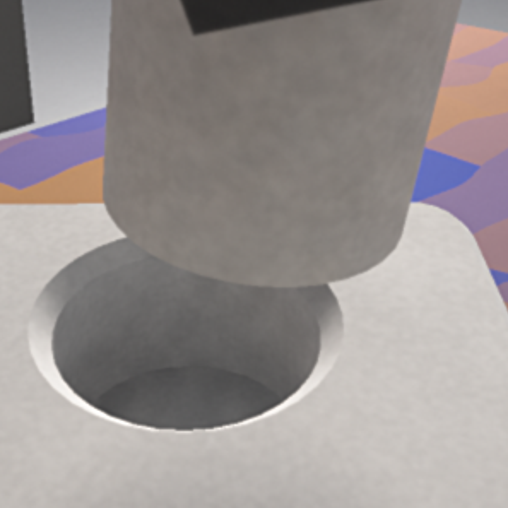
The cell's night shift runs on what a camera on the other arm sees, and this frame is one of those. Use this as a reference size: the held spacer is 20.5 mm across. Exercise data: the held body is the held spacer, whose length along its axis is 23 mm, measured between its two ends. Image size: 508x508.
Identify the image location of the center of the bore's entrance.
(186, 315)
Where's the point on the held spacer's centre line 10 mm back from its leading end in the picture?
(273, 60)
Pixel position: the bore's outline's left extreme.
(51, 314)
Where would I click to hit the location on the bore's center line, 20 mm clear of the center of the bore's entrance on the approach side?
(182, 73)
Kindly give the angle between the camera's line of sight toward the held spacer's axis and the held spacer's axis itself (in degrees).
60°
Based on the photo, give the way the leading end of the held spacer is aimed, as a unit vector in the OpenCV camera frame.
[-0.10, 0.85, 0.52]
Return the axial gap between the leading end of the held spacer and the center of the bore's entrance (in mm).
11.5 mm
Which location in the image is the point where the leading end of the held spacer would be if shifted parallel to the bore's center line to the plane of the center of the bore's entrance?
(249, 328)
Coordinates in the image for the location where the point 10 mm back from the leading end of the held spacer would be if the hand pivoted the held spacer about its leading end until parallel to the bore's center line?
(257, 60)
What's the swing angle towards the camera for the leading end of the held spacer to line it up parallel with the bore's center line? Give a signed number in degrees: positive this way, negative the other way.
-1
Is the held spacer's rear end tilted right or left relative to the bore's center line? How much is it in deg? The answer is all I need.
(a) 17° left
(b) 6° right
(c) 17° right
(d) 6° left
b
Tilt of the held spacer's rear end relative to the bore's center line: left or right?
Right
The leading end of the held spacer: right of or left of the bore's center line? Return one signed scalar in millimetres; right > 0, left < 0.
4.8
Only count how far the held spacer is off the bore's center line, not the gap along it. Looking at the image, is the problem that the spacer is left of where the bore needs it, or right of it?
It's right of it.
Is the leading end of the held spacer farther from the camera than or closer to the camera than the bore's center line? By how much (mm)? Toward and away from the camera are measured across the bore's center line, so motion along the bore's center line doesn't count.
Closer, 1.4 mm
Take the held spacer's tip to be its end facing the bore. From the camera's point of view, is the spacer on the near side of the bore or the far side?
The near side.
